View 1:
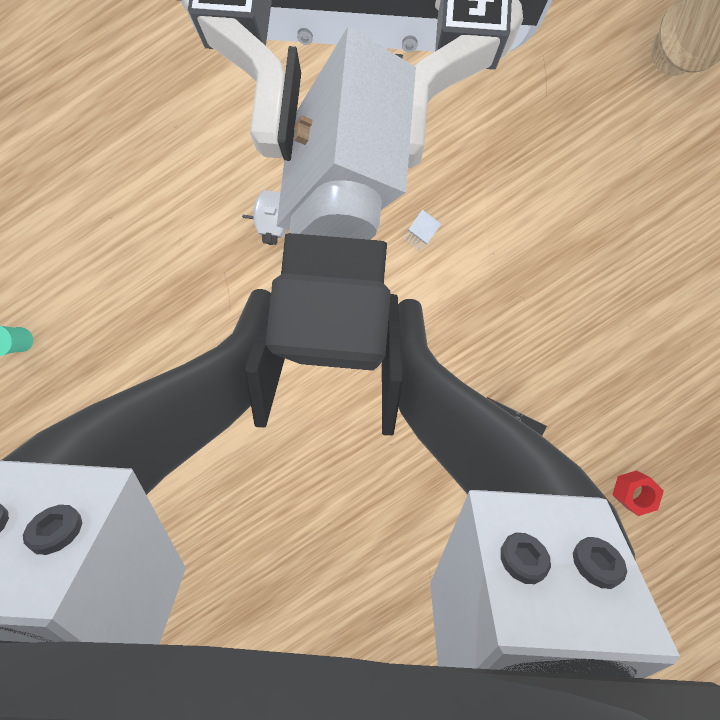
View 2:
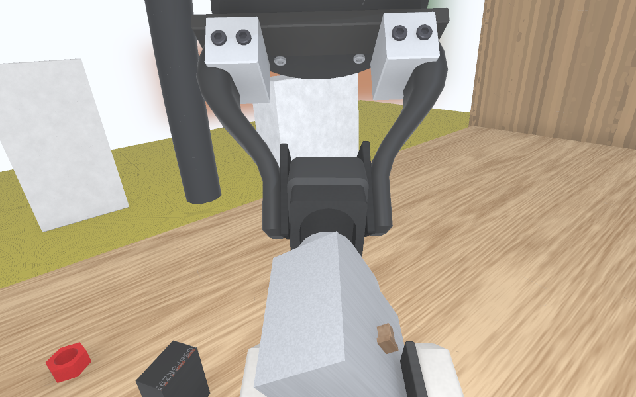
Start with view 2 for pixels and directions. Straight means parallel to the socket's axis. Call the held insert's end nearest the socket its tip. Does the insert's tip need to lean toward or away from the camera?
It needs to lean away from the camera.
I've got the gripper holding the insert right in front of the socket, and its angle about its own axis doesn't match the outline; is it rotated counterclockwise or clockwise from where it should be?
It's rotated 30° counterclockwise from where it should be.
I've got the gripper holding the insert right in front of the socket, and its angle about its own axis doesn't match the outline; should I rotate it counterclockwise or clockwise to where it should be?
Rotate it 30° clockwise.
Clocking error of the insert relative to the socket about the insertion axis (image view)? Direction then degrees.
CCW 30 deg
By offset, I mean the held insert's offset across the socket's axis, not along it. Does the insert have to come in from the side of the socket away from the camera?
Yes
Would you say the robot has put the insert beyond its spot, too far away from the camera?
Yes
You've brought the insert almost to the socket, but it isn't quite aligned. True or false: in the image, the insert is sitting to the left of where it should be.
False
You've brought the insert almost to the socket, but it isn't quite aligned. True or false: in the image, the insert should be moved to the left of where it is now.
True
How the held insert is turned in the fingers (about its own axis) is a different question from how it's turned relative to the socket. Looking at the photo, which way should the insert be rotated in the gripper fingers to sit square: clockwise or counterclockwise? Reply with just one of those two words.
clockwise
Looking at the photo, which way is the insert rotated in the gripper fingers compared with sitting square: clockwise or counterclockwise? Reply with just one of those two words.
counterclockwise
